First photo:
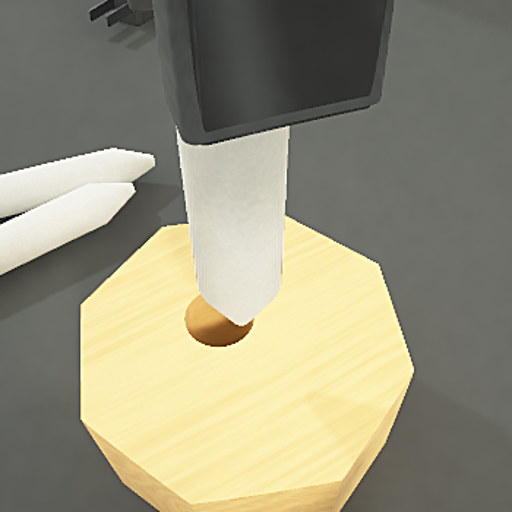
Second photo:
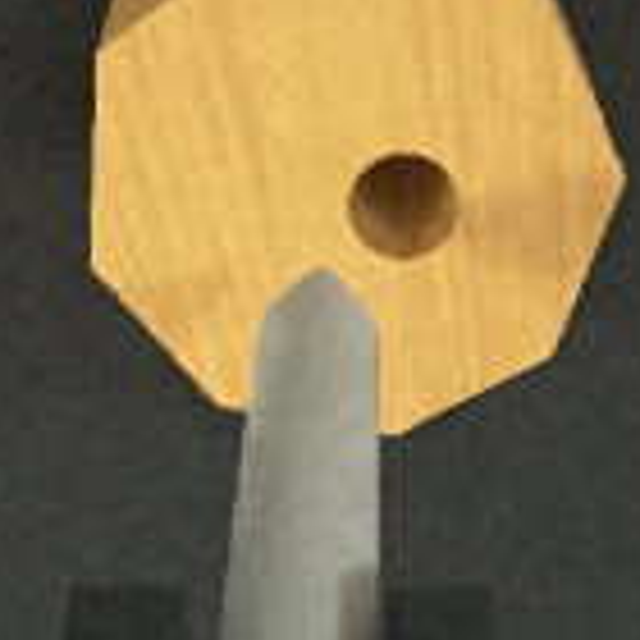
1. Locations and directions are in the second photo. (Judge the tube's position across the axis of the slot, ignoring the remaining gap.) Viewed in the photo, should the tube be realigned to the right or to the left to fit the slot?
Right
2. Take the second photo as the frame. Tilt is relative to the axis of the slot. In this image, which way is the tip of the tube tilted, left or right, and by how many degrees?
Right, 3 degrees
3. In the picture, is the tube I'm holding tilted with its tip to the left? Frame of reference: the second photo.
No
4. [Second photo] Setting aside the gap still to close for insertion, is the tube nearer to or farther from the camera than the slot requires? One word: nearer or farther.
farther
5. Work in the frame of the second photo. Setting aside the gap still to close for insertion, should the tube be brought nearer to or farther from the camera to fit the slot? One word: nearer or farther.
nearer
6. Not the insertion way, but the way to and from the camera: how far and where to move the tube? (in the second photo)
0.9 mm closer to the camera
